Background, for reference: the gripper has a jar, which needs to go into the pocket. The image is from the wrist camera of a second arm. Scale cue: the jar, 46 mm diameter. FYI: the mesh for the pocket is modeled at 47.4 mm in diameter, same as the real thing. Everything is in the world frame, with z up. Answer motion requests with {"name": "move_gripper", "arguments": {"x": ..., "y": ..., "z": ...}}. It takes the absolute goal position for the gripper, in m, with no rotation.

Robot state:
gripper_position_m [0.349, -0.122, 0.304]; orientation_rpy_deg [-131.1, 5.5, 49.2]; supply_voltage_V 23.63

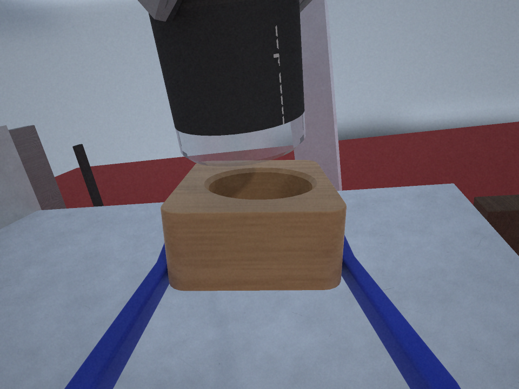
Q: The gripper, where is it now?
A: [0.349, -0.122, 0.304]
